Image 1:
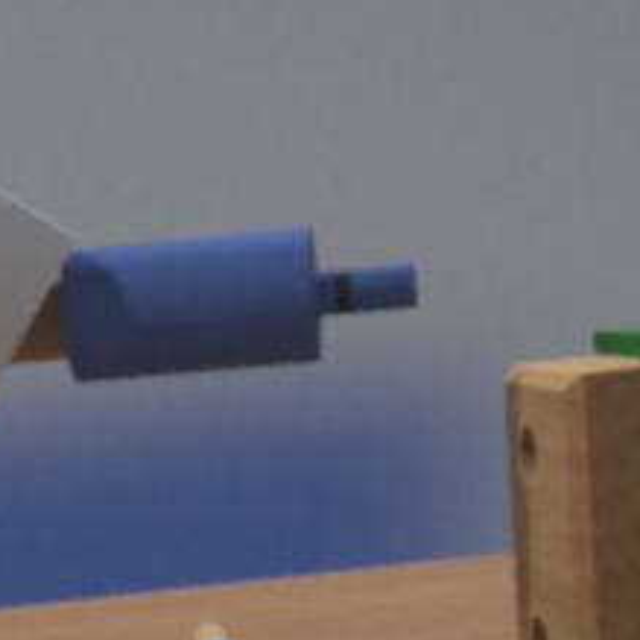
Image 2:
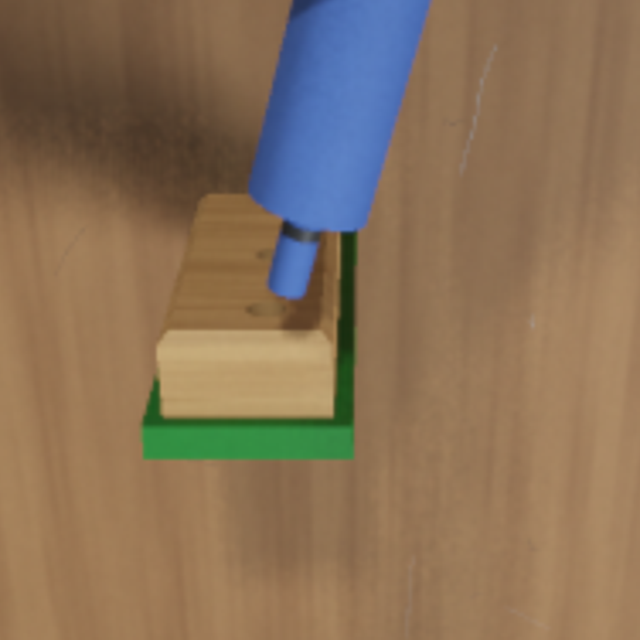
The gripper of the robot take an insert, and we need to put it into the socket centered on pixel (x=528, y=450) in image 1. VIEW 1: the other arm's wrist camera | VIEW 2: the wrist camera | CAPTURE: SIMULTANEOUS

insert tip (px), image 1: (416, 285)
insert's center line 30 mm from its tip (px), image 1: (92, 315)
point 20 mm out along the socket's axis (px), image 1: (314, 473)
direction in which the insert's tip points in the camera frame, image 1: [0.99, -0.06, -0.16]
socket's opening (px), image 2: (266, 309)
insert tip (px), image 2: (285, 289)
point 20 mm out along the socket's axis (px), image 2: (258, 132)
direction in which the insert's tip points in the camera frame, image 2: [-0.27, 0.79, 0.55]
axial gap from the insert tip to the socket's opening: 8.5 mm
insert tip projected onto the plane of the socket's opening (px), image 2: (288, 366)
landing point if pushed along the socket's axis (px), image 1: (507, 276)

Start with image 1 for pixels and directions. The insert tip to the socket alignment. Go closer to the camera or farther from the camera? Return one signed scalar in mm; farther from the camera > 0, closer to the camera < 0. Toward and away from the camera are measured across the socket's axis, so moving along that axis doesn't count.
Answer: -2.3

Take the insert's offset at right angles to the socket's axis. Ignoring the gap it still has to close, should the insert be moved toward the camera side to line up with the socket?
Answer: Yes

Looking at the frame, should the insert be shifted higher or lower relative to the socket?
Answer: Lower

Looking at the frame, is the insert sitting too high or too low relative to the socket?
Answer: Too high

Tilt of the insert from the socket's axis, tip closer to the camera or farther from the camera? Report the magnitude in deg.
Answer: closer, 16 degrees

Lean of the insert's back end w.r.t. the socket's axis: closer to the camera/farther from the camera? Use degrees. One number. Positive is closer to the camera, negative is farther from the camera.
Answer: -16
